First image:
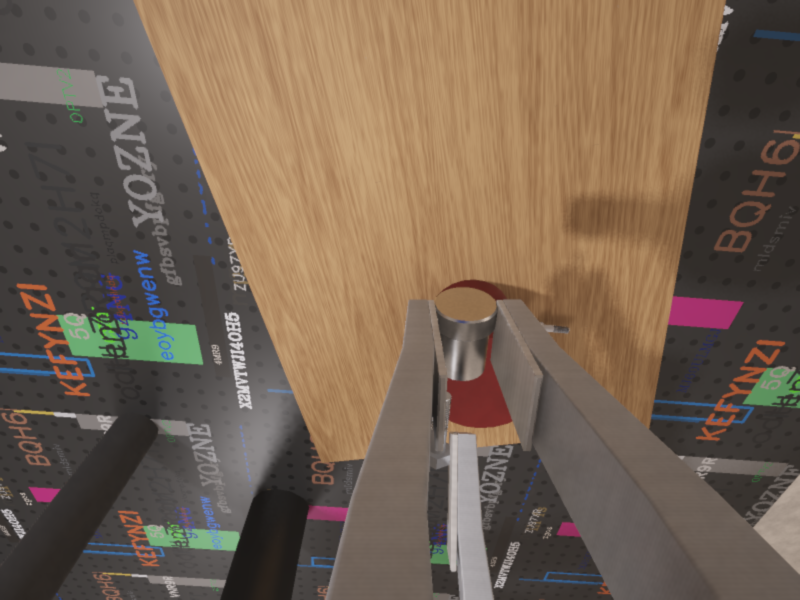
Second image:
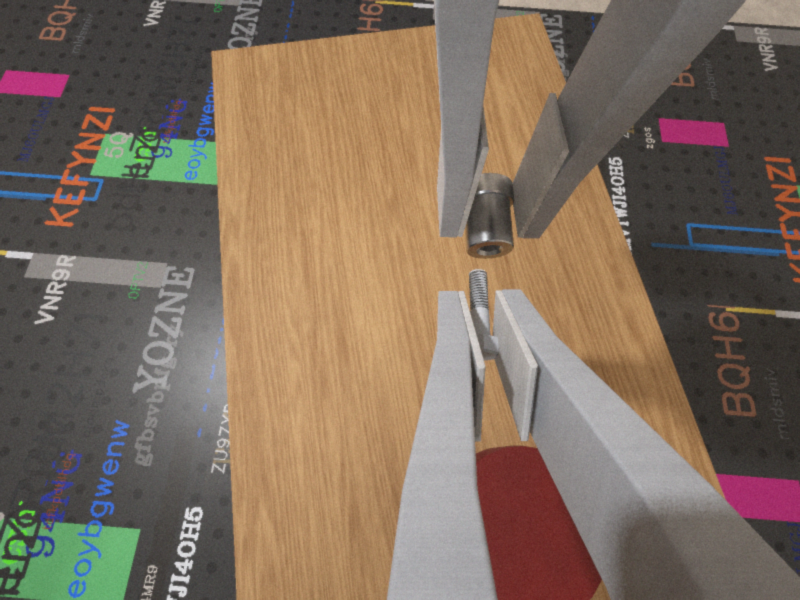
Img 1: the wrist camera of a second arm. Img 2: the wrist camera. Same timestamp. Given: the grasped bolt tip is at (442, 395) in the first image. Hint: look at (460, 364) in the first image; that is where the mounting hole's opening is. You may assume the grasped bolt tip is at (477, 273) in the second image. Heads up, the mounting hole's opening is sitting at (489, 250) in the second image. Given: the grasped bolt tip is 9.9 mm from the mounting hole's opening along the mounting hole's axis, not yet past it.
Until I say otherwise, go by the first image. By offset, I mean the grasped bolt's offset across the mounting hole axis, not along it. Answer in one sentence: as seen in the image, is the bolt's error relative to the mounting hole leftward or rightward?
Its error is leftward.

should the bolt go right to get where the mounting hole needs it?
yes

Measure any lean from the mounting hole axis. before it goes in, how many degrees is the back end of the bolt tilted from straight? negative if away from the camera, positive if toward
+10°

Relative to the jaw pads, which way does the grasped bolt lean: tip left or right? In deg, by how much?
right, 3 deg

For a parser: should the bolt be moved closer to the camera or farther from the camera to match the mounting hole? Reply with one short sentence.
It should be moved farther from the camera.

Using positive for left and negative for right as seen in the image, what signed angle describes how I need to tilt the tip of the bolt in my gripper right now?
2°

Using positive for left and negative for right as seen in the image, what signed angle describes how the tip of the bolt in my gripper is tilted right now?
-2°

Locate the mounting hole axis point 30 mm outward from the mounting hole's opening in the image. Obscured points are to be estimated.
(454, 425)

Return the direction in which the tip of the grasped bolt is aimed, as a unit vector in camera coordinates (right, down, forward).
[0.05, -0.92, -0.40]

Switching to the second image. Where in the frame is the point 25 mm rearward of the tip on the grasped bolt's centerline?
(481, 345)

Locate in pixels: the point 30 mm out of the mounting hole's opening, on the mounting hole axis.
(496, 336)

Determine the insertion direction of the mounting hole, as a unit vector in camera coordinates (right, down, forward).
[-0.01, -0.96, 0.27]

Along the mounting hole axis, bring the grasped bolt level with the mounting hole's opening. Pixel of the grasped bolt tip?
(476, 245)

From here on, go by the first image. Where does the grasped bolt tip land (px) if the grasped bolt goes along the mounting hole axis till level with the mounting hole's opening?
(444, 373)
